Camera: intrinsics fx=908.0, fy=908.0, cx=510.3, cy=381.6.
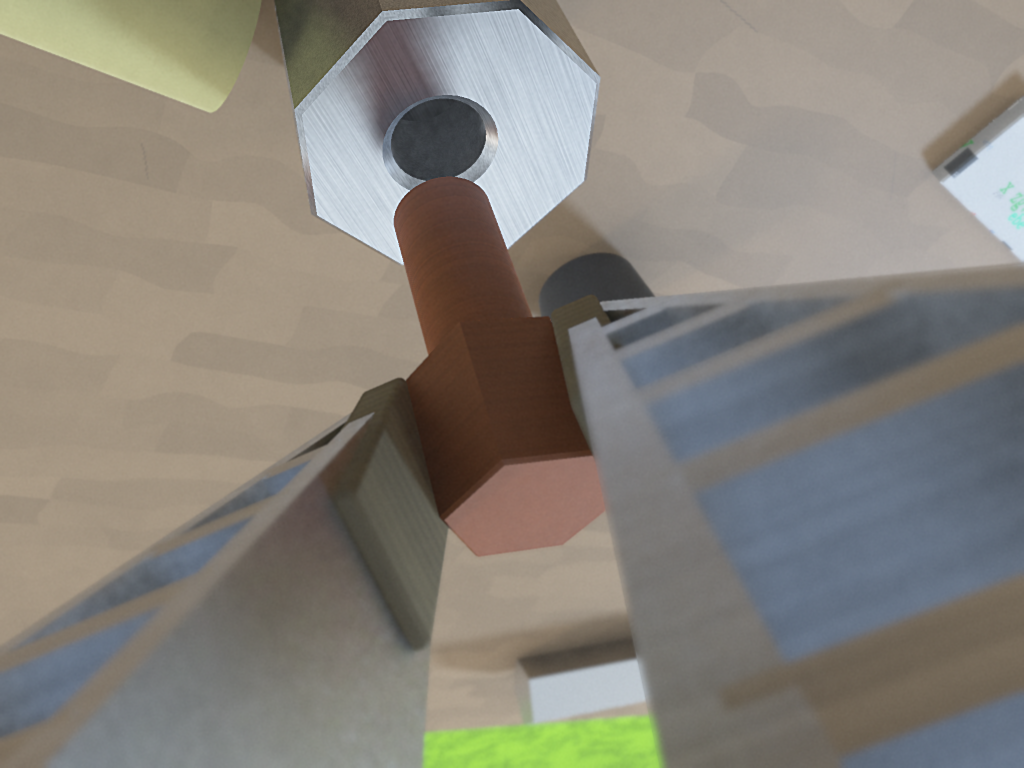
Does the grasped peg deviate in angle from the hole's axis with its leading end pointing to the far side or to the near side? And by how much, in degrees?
0.0°

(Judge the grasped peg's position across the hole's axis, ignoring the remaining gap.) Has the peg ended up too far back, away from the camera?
Yes

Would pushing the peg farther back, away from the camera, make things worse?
Yes

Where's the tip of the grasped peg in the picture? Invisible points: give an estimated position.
(440,210)

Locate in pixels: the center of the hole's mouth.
(441,147)

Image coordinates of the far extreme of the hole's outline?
(452,184)

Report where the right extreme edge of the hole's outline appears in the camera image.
(487,132)

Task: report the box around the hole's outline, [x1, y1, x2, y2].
[392, 104, 488, 186]

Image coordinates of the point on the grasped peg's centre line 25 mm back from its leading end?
(476,322)

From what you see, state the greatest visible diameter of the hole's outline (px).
98 px

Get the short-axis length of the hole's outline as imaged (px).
80 px

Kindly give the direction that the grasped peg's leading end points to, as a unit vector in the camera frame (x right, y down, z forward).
[-0.25, -0.75, 0.61]

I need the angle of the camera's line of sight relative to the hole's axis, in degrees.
37.1°

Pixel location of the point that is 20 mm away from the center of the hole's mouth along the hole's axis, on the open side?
(468,226)

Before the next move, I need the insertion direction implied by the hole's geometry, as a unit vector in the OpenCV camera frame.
[-0.25, -0.75, 0.61]

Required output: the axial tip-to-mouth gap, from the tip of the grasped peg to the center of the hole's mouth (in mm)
10.7 mm

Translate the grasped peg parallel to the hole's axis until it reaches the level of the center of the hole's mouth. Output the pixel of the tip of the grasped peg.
(427,169)
